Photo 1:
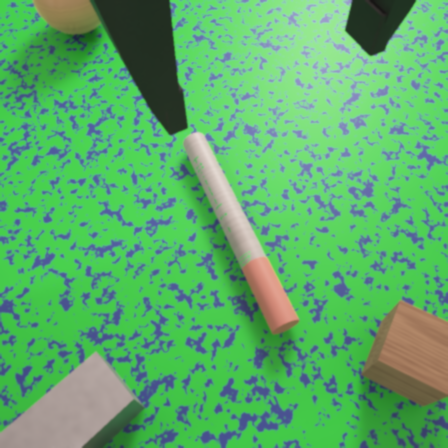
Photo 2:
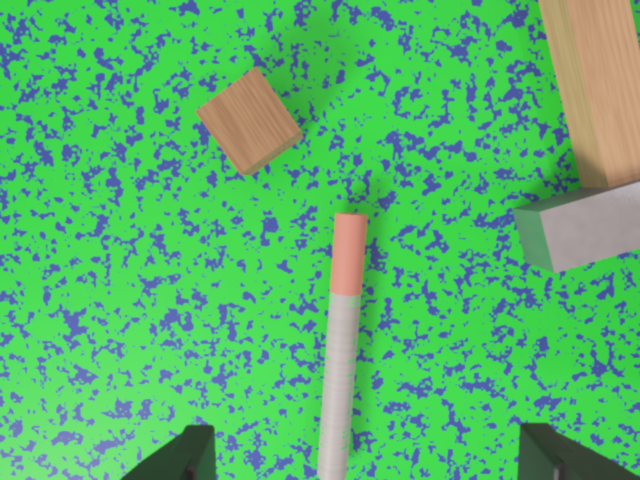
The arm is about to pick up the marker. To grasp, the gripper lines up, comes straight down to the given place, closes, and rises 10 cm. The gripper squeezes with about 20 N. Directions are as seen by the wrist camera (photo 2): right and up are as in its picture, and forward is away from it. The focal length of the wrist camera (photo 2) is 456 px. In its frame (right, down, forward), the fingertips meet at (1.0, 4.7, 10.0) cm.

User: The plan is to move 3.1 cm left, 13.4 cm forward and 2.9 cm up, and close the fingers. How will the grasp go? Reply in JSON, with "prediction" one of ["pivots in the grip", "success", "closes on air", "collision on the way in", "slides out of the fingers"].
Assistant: {"prediction": "collision on the way in"}

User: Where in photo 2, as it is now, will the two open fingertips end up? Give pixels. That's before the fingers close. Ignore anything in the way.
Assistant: (215, 276) and (344, 275)

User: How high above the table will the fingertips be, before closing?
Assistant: 0.7 cm

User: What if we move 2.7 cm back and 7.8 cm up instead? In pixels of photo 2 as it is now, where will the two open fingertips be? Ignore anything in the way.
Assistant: (177, 51) and (591, 48)

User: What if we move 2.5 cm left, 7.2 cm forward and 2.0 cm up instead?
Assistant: (192, 313) and (367, 312)

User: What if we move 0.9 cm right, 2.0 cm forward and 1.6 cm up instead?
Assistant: (267, 358) and (517, 356)

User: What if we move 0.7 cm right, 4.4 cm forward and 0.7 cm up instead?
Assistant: (269, 369) and (478, 367)

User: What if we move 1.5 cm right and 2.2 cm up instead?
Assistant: (285, 355) and (586, 353)
